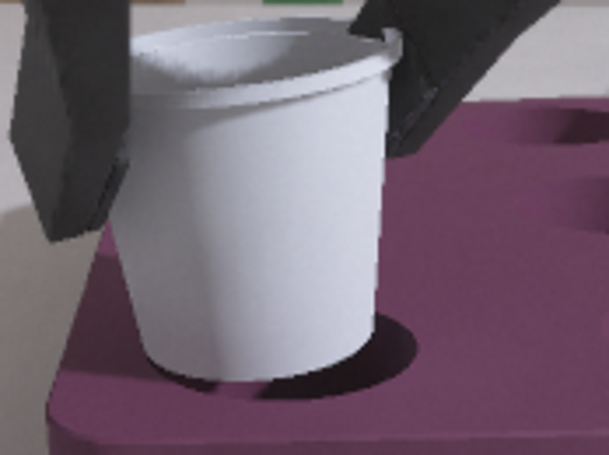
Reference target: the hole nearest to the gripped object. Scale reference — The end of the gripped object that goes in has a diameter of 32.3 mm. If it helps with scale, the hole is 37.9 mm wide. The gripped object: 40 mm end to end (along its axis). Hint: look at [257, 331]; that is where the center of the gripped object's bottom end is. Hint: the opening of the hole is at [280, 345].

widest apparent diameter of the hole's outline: 271 px
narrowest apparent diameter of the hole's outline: 102 px
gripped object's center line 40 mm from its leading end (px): [229, 54]
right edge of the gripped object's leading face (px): [372, 322]
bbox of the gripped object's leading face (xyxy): [144, 289, 372, 381]
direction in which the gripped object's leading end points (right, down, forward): [0.12, 0.95, 0.28]
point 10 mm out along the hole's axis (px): [278, 278]
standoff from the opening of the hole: 2 mm
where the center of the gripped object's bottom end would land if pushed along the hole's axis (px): [257, 344]
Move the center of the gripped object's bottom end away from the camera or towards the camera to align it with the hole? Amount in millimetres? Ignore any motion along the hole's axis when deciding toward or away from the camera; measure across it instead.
towards, 1 mm
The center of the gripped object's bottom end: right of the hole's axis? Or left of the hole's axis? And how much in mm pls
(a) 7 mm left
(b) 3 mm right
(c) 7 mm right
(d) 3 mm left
d
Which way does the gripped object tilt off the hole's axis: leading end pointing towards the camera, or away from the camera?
away
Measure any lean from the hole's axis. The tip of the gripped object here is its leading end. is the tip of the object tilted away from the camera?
yes
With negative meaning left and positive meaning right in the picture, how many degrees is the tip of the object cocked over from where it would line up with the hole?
3°
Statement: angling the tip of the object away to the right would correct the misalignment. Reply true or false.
false
